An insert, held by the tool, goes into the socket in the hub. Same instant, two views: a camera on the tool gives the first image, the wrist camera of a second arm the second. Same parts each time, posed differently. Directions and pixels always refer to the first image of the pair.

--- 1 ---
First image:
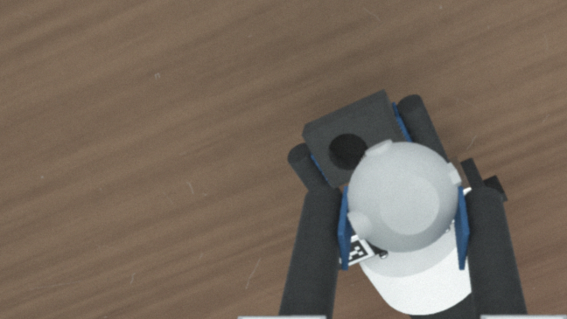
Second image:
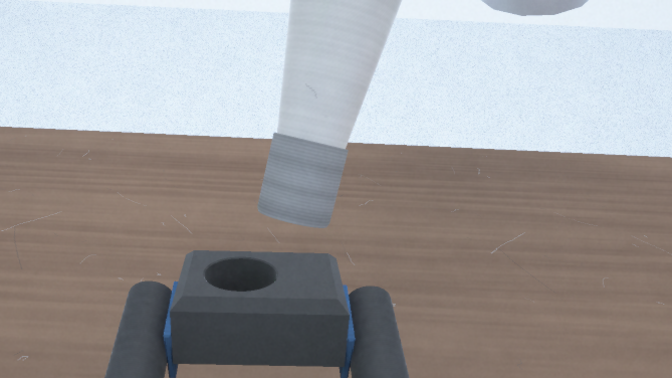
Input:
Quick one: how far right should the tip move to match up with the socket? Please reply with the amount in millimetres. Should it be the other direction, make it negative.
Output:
-12.2

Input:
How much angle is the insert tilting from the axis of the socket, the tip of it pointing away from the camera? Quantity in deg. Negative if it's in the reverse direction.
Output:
17.0

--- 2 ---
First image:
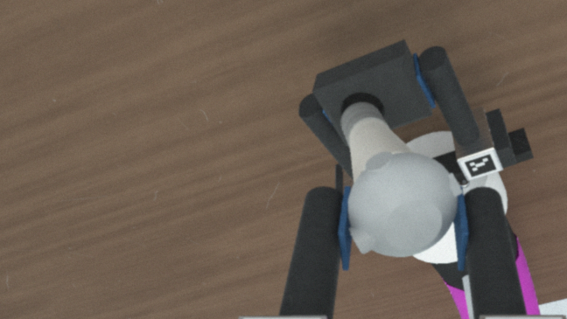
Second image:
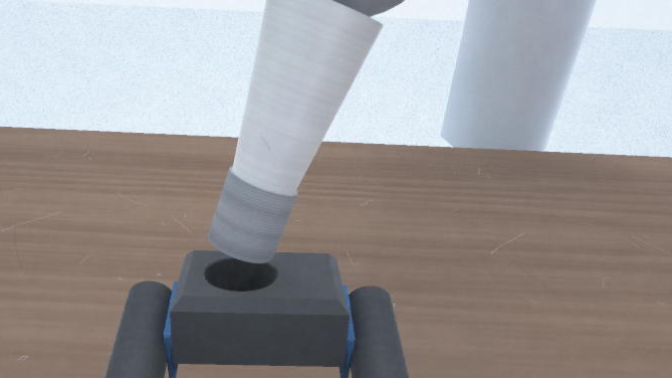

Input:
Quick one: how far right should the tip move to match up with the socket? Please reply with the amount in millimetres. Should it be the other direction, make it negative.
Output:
0.2

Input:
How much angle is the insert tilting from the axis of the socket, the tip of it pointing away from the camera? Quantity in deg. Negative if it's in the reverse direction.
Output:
13.2

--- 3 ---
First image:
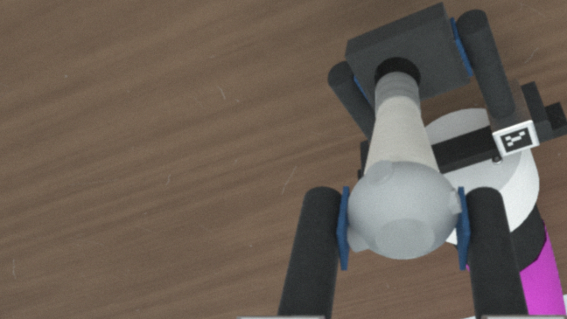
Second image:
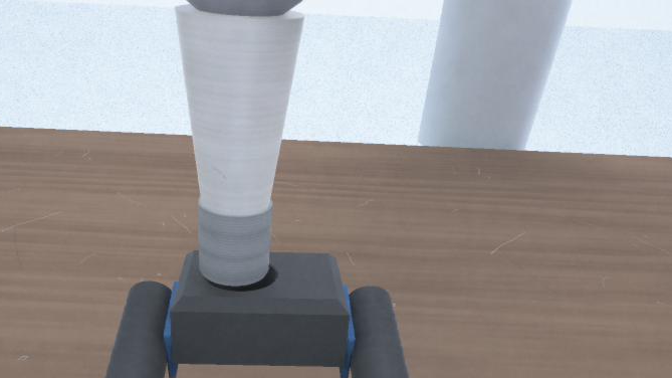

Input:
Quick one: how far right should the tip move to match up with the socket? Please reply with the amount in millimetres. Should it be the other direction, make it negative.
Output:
0.1

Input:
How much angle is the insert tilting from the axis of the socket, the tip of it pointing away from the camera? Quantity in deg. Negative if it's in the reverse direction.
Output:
-1.4
